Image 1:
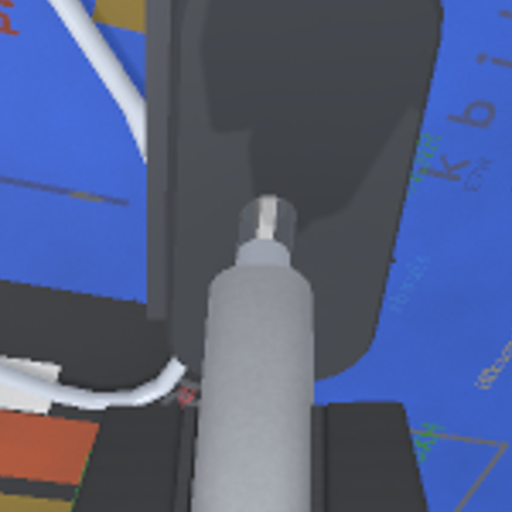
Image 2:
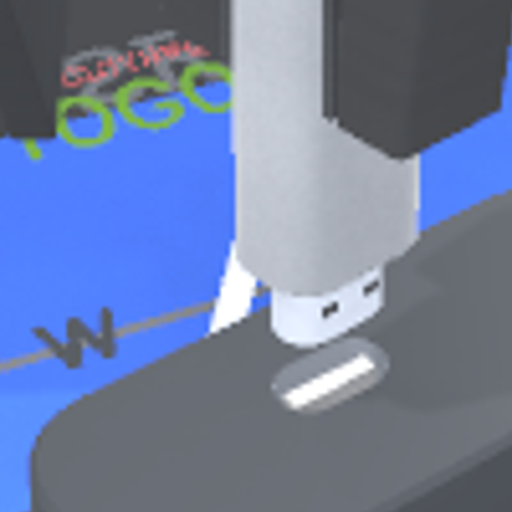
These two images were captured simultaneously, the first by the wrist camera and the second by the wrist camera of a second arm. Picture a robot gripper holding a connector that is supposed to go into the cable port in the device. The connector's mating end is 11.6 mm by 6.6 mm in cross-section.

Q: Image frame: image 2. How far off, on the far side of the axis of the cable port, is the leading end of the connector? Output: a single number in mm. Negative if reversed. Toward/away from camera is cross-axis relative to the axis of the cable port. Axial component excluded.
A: 1
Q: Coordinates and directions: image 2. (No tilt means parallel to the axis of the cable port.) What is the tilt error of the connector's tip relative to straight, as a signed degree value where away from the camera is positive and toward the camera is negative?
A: -7°
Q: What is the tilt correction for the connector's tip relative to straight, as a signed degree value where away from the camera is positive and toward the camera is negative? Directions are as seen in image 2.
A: +7°
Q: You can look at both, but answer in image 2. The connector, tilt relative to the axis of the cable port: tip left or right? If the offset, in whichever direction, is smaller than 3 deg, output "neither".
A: neither
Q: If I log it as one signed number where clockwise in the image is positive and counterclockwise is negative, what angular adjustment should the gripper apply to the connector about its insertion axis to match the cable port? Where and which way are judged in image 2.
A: 7°
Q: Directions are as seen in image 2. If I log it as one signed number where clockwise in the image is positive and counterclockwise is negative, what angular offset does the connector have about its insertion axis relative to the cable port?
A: -7°
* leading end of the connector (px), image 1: [264, 273]
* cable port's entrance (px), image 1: [266, 232]
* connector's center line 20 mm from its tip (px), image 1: [259, 392]
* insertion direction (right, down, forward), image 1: [-0.08, -0.80, 0.59]
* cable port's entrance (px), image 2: [330, 374]
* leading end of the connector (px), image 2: [326, 315]
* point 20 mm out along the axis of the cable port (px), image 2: [332, 217]
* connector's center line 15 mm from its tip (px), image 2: [328, 183]
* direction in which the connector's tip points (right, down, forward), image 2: [-0.05, 0.87, 0.48]
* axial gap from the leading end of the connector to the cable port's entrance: 7 mm
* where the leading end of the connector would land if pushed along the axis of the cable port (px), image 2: [326, 370]
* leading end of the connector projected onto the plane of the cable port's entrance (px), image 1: [261, 232]
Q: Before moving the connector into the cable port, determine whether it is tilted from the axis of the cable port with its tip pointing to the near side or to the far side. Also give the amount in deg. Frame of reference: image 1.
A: 5 deg to the far side
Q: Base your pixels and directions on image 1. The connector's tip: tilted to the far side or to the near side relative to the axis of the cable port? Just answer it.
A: far side
